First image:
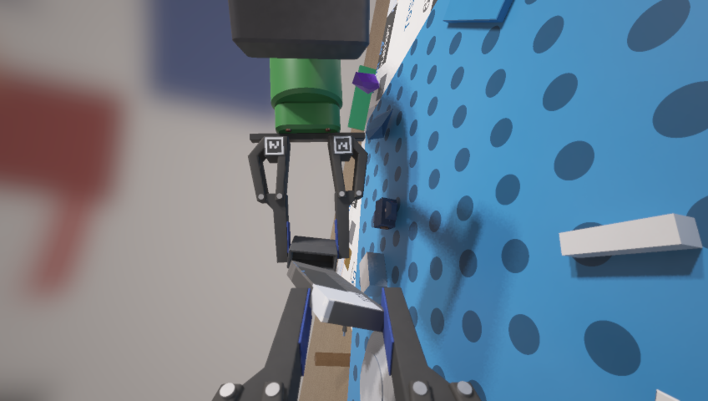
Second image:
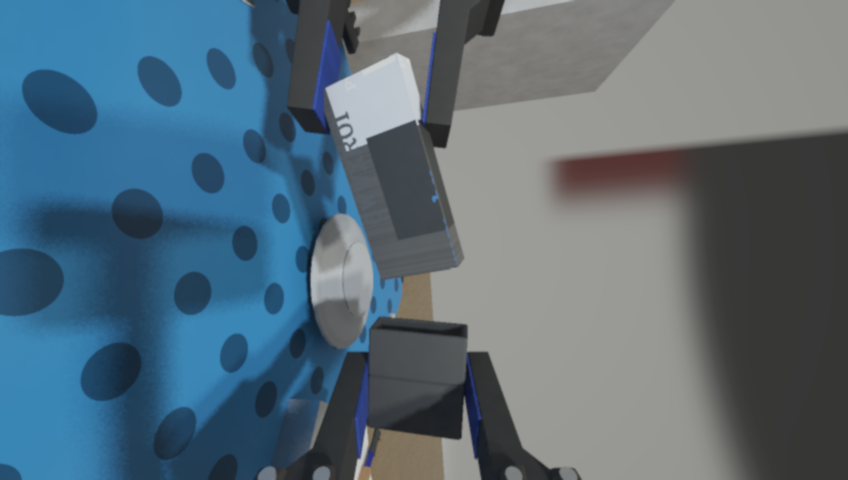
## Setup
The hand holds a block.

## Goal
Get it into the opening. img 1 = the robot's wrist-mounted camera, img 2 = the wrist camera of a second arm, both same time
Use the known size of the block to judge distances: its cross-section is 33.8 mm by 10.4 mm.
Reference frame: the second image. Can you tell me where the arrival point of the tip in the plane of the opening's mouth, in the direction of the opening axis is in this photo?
(419, 326)
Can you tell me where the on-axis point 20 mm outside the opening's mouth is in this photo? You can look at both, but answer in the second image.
(421, 279)
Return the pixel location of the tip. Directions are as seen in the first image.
(311, 272)
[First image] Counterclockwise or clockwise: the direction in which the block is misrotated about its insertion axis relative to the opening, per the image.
clockwise
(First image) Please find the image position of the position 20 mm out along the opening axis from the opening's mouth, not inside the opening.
(311, 270)
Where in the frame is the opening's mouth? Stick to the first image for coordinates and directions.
(312, 261)
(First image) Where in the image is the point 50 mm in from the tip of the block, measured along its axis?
(336, 297)
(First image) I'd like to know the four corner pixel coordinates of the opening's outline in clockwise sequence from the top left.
(291, 252), (334, 256), (333, 269), (289, 265)
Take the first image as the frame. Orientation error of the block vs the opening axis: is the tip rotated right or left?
Left
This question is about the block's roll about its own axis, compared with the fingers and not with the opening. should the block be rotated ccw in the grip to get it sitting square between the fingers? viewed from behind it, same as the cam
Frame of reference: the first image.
yes
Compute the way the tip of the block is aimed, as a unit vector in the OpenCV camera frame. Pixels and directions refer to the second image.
[0.29, 0.94, 0.20]
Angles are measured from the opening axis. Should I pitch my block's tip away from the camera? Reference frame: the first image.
No.
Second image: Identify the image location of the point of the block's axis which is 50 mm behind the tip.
(384, 147)
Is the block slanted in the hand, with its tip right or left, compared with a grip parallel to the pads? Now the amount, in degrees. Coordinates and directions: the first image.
Left, 23 degrees
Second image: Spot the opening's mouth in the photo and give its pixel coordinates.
(420, 326)
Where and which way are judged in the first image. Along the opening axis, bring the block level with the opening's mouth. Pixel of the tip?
(312, 261)
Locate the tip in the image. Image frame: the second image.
(422, 270)
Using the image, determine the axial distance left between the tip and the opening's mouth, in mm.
24 mm
